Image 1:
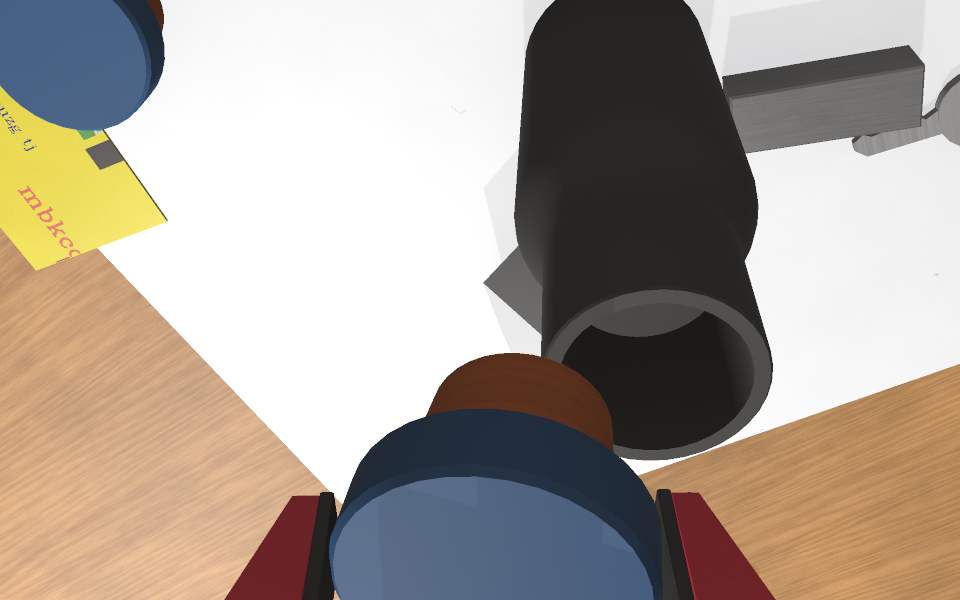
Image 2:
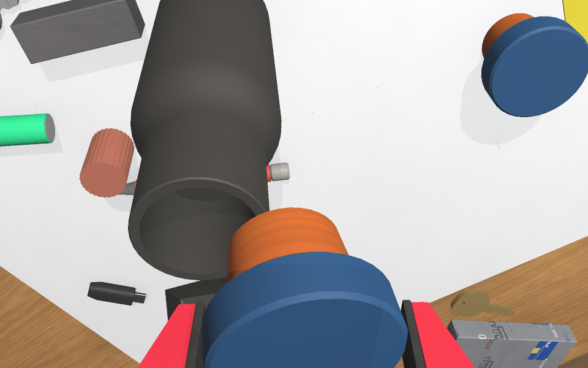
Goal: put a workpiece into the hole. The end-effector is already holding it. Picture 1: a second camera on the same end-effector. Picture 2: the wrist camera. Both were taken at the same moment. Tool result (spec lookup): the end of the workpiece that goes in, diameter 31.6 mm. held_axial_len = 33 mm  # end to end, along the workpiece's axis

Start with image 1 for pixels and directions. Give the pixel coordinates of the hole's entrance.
[655, 381]
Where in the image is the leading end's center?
[520, 425]
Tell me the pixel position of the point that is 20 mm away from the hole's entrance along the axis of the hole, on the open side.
[666, 469]
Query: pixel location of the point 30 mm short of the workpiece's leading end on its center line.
[493, 575]
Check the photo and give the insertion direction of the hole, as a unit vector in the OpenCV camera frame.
[0.06, -0.59, 0.81]
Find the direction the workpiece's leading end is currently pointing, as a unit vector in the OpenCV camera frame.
[0.16, -0.56, 0.82]
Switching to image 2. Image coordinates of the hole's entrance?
[200, 233]
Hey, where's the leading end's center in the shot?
[284, 249]
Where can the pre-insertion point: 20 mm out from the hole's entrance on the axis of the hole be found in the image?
[196, 290]
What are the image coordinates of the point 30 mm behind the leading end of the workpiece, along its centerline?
[306, 350]
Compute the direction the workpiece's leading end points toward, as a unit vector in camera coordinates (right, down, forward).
[-0.17, -0.64, 0.75]
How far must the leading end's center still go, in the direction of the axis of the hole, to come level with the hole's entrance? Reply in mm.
9.8 mm
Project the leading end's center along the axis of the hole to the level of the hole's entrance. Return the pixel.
[281, 223]
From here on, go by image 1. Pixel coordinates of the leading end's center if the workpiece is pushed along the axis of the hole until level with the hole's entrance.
[522, 384]
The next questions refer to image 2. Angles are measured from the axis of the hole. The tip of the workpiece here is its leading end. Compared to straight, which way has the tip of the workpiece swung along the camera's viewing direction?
Toward the camera
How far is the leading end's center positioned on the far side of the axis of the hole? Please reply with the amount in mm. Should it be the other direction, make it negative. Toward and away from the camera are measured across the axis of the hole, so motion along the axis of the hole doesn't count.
-3.1
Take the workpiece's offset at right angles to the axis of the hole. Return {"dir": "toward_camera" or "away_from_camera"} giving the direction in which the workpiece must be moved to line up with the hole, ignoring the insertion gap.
{"dir": "away_from_camera"}
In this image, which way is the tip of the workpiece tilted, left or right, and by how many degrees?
Left, 5 degrees
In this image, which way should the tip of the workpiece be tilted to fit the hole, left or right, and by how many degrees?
Right, 5 degrees
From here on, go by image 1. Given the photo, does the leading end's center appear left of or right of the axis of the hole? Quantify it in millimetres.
Left, 22.0 mm
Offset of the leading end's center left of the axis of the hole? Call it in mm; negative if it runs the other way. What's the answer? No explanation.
22.0
